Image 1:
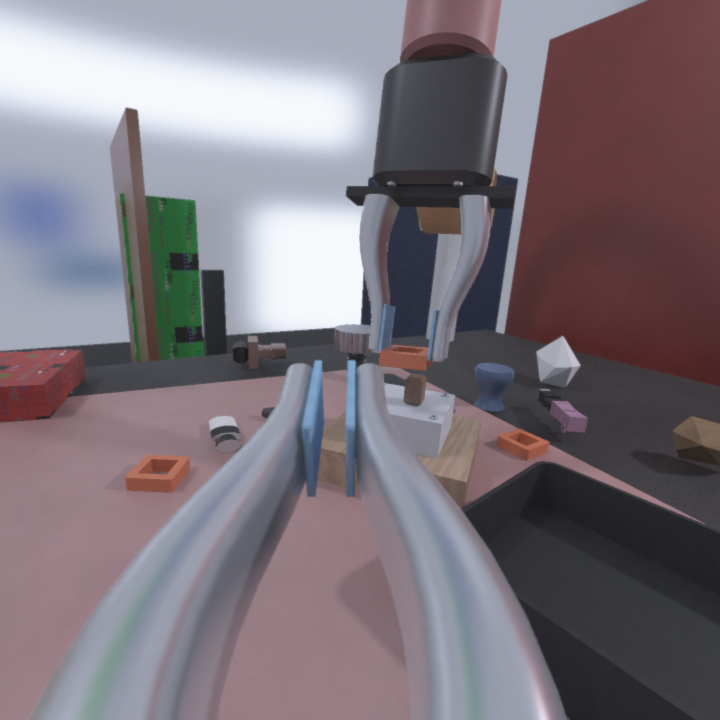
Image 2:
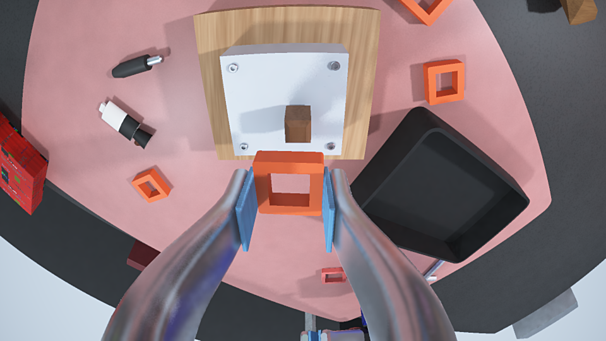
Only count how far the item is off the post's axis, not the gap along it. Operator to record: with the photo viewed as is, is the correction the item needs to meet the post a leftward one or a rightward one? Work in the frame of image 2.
Rightward
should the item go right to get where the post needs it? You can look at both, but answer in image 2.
yes
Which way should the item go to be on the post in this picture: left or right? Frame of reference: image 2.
right
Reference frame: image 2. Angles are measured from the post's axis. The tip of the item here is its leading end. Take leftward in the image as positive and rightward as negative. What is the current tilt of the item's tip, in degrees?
-3°
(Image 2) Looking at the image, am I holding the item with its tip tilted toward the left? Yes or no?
No
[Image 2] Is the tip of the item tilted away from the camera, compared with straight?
Yes
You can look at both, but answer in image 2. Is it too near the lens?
No
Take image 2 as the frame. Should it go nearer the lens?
Yes
